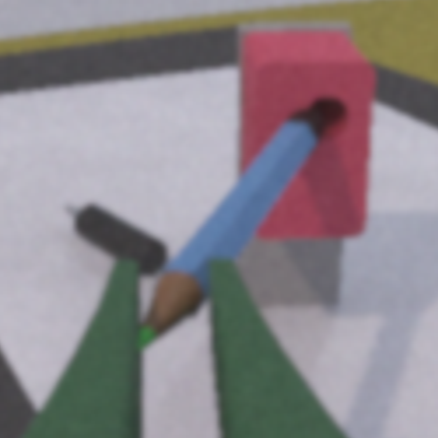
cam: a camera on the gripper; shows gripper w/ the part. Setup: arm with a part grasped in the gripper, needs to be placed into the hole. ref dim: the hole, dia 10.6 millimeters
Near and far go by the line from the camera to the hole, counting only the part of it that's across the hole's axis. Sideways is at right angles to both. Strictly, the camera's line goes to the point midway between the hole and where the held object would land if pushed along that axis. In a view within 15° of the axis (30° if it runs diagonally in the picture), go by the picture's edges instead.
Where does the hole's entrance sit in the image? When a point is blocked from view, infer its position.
(326, 117)

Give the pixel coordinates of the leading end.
(306, 126)

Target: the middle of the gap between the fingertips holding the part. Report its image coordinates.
(175, 301)

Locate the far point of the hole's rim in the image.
(336, 136)

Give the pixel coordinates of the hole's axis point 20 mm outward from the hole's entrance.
(341, 144)

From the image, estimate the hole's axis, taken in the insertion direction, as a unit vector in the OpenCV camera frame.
[-0.03, -0.33, 0.94]

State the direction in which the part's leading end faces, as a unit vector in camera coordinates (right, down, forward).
[0.32, -0.33, 0.89]

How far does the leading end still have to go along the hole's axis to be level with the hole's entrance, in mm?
Unclear at this size: probably 0 to 9 mm. A closer look would settle it.

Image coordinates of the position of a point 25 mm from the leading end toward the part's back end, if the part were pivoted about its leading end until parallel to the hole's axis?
(322, 161)

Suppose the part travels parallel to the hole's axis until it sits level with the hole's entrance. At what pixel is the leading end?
(305, 124)
